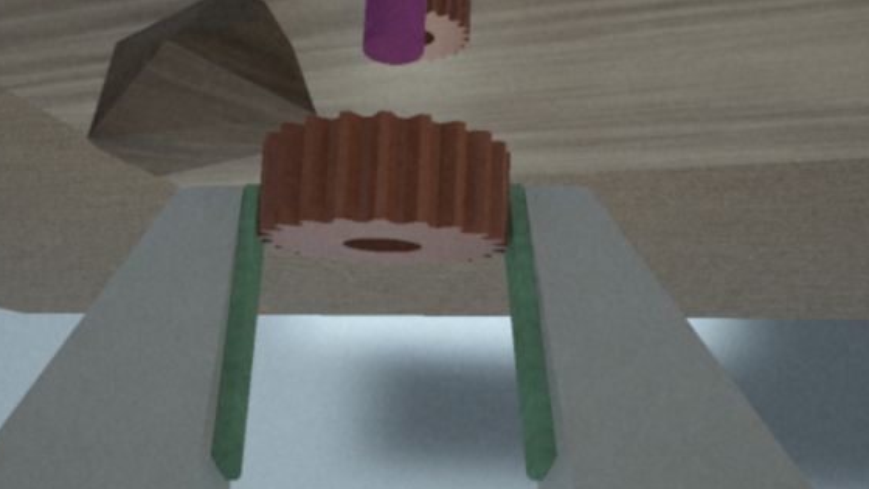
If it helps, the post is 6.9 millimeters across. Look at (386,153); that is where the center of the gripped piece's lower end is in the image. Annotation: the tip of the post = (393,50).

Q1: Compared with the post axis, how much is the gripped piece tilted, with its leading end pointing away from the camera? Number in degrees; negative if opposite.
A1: -4
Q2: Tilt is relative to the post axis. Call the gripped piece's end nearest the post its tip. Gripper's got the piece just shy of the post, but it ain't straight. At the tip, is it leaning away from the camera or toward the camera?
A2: Toward
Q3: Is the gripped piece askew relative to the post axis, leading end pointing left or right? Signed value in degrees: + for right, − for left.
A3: -1
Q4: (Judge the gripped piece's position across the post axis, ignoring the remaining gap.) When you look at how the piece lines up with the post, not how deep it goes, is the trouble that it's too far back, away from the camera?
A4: No
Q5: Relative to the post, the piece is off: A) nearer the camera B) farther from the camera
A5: A
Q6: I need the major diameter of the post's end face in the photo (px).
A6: 61 px
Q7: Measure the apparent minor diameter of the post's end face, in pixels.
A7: 30 px
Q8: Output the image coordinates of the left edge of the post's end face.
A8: (362,48)
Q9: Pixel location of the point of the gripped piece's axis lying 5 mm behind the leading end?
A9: (384,199)
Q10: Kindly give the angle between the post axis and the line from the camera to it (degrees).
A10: 62 degrees
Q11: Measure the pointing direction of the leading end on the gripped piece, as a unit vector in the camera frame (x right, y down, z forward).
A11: [0.05, -0.99, 0.15]
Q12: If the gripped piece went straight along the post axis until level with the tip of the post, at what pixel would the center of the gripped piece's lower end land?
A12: (393,45)
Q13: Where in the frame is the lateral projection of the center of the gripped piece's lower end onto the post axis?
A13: (386,157)
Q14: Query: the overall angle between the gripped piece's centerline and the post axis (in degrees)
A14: 4 degrees
